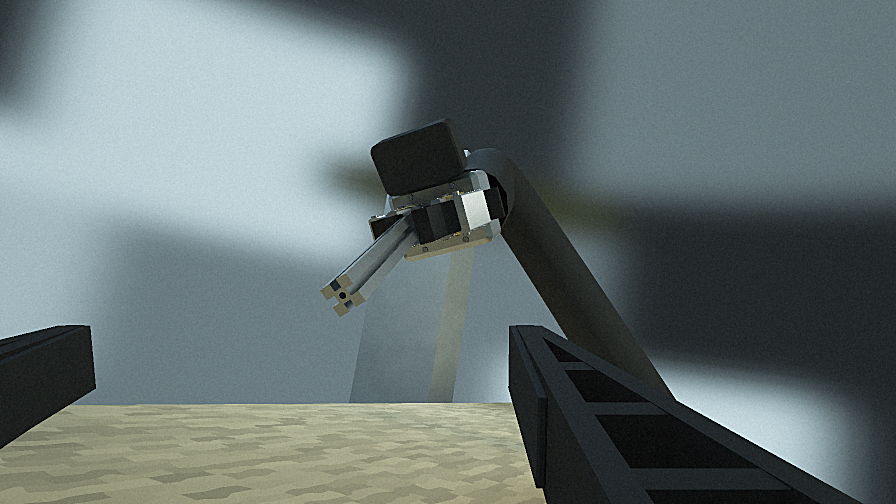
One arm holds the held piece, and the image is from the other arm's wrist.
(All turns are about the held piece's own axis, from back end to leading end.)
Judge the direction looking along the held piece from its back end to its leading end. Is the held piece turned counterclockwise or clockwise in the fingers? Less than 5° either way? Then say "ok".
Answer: clockwise
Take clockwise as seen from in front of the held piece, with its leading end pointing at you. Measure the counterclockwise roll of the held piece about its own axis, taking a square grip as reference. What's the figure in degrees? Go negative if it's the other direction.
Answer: 18
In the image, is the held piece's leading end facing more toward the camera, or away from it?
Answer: toward
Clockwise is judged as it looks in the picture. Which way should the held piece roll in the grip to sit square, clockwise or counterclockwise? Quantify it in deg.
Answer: clockwise, 18°
